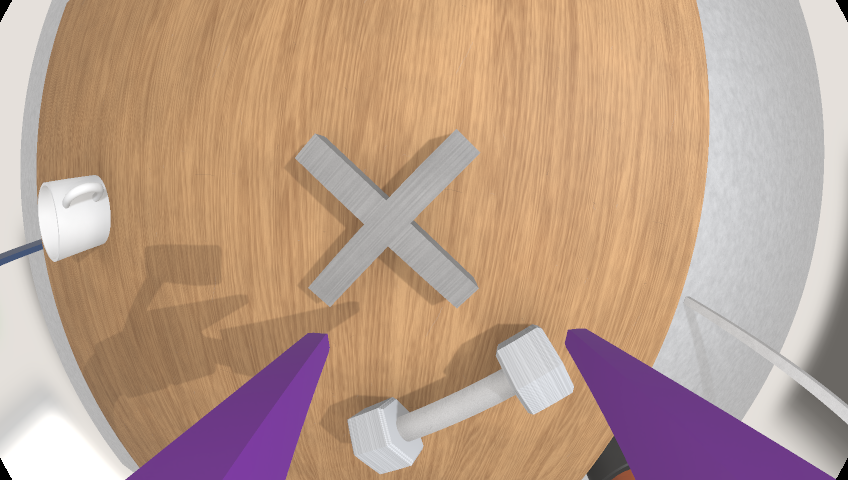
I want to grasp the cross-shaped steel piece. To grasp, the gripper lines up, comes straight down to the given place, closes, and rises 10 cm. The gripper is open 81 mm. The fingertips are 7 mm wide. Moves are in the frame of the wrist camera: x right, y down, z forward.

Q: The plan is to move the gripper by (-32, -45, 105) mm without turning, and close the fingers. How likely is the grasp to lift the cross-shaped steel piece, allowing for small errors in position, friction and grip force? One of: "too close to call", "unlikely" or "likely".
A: likely

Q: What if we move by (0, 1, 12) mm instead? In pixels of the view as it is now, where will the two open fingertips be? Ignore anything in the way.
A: (337, 333) and (552, 330)

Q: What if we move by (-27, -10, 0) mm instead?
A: (256, 306) and (493, 313)

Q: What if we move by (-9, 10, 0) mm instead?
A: (306, 364) and (540, 364)

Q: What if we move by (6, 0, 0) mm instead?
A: (346, 342) and (581, 334)
